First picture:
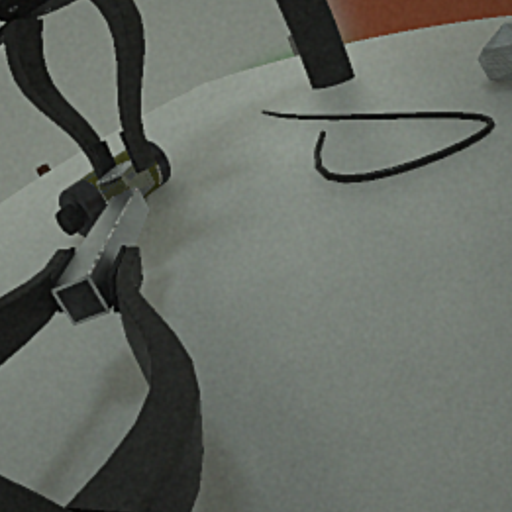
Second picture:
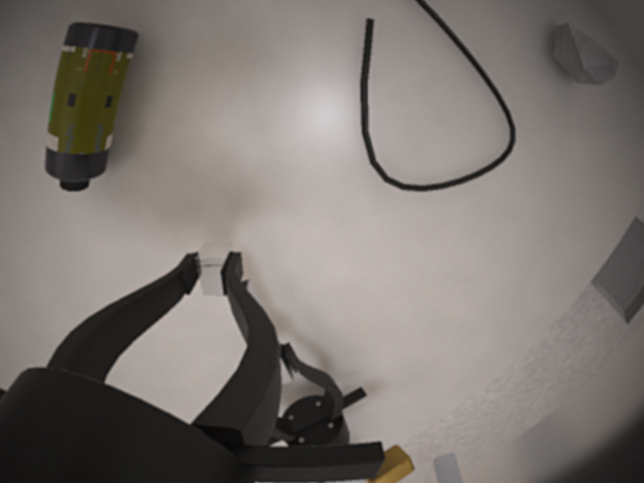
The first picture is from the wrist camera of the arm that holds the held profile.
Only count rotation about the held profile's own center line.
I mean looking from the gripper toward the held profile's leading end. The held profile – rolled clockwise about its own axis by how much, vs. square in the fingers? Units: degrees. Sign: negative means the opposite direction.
-21
